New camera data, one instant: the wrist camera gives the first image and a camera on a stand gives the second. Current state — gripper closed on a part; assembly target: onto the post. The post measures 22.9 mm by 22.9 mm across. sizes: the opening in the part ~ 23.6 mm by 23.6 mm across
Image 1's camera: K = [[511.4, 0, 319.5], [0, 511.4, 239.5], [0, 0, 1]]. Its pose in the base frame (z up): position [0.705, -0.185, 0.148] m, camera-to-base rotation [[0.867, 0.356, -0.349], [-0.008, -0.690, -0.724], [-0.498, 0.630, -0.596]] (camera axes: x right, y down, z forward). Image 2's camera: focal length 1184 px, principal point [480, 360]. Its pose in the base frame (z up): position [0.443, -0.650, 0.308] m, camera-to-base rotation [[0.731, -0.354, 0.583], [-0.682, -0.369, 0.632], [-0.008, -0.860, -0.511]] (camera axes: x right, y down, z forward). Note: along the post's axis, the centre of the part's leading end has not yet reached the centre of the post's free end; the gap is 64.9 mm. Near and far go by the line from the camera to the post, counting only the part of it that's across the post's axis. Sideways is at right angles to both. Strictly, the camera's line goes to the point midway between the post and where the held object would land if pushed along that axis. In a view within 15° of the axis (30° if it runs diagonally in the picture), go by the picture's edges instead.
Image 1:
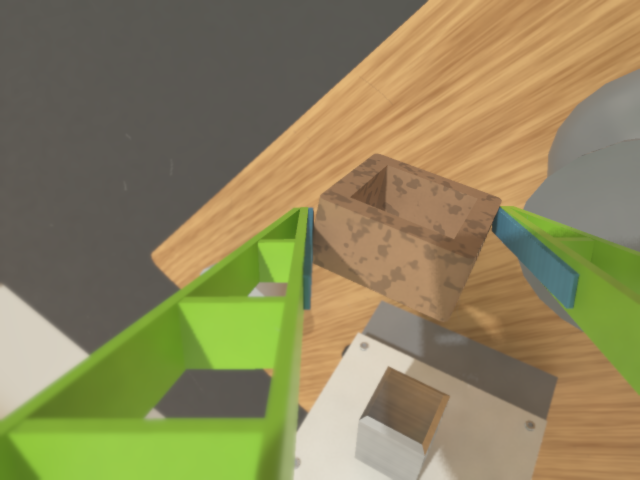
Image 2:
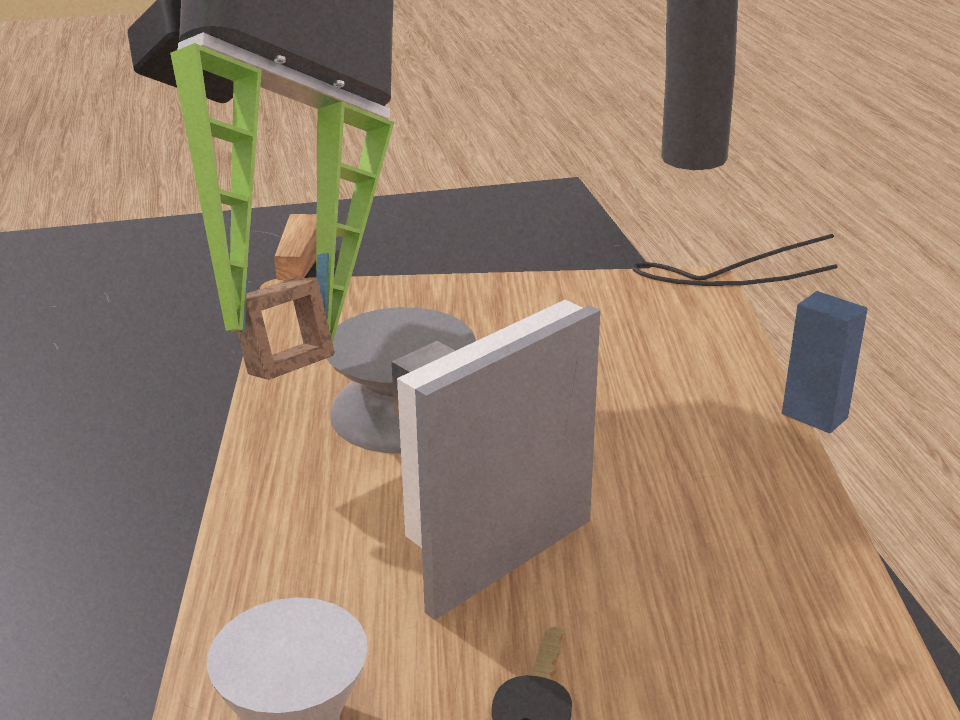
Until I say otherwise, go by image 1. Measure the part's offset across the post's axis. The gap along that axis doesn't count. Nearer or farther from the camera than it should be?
farther
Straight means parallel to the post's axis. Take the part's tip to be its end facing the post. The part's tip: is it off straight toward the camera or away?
Toward, by 16°.
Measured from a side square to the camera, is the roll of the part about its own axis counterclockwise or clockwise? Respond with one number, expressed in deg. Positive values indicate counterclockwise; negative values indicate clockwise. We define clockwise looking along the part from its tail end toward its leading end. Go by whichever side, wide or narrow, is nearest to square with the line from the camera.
-10
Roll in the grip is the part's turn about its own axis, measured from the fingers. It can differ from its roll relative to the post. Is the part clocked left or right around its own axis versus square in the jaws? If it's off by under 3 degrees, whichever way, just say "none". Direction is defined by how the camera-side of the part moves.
left
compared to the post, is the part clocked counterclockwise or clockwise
counterclockwise
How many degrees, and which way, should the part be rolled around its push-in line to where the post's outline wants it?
2° clockwise.
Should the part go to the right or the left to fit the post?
It should go to the right.
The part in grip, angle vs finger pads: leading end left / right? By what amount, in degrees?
left, 11 degrees
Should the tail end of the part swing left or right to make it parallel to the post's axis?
left
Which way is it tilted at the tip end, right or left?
left
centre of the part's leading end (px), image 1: [397, 257]
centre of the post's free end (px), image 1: [405, 405]
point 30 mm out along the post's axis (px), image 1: [417, 357]
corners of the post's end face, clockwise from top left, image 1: [391, 369], [443, 395], [422, 444], [367, 415]
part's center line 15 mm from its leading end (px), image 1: [415, 204]
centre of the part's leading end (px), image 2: [292, 329]
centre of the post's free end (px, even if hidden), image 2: [412, 374]
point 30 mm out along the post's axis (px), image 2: [364, 346]
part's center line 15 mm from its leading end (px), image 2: [275, 326]
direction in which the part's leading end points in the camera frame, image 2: [0.61, 0.11, -0.78]
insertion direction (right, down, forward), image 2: [0.68, 0.37, -0.63]
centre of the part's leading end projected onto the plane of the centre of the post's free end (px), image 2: [390, 388]
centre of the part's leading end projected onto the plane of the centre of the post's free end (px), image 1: [378, 385]
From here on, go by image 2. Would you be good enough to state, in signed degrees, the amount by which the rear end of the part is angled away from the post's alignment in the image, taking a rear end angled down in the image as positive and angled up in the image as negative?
+10°
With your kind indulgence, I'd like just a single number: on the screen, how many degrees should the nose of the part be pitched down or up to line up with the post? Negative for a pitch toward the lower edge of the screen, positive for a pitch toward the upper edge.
-10°
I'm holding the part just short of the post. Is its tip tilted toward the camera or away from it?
Toward the camera.
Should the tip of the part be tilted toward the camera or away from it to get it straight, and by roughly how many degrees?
Away from the camera, 14°
